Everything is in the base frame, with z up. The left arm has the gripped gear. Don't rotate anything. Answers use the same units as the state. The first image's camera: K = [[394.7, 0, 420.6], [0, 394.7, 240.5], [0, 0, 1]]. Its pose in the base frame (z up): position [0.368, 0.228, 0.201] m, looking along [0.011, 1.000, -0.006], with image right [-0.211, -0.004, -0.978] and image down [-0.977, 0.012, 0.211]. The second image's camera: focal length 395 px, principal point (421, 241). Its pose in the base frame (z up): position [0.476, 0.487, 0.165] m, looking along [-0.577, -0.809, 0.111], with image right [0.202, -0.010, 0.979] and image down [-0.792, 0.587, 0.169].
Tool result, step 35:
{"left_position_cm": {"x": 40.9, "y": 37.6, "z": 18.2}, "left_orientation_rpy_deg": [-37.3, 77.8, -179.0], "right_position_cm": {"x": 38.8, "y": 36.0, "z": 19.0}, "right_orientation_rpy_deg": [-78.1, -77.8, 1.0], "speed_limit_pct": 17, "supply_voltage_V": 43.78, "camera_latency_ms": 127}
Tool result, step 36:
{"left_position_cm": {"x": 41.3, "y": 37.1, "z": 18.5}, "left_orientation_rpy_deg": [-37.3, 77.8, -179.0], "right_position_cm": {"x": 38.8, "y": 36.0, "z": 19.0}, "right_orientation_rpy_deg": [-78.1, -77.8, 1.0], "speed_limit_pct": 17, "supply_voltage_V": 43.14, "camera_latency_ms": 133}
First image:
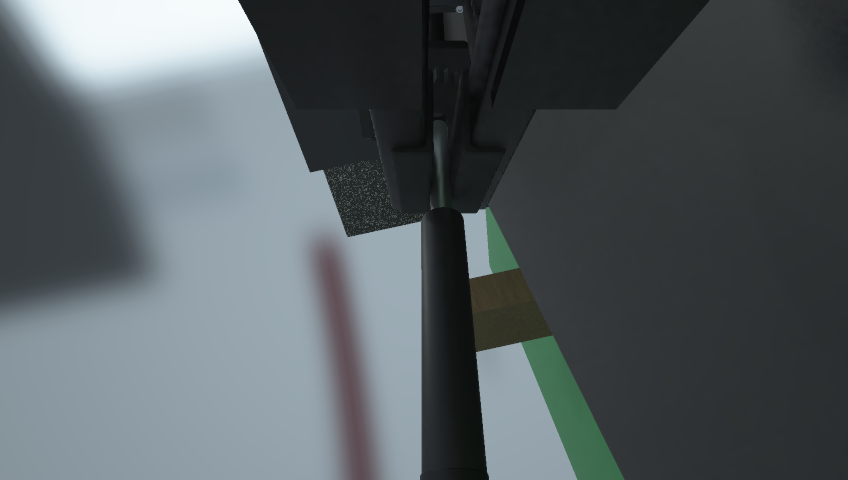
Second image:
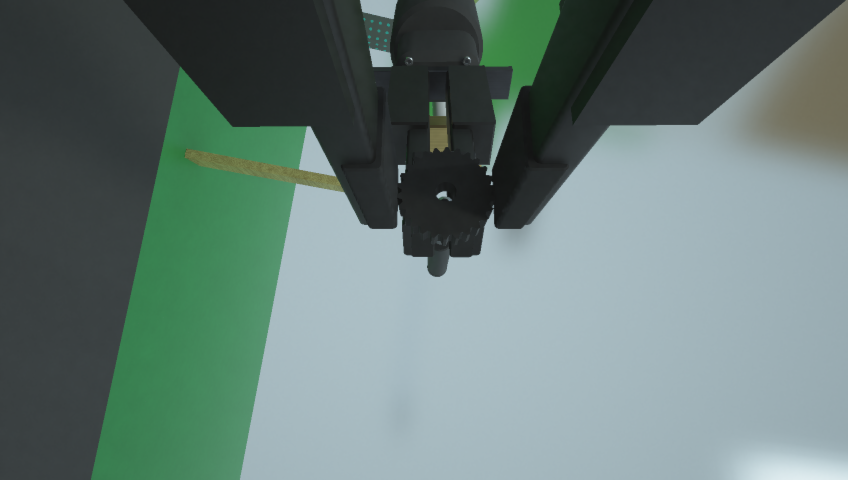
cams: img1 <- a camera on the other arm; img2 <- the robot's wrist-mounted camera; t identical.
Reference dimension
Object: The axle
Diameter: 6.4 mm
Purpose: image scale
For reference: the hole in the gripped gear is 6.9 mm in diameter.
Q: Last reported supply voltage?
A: 43.14 V
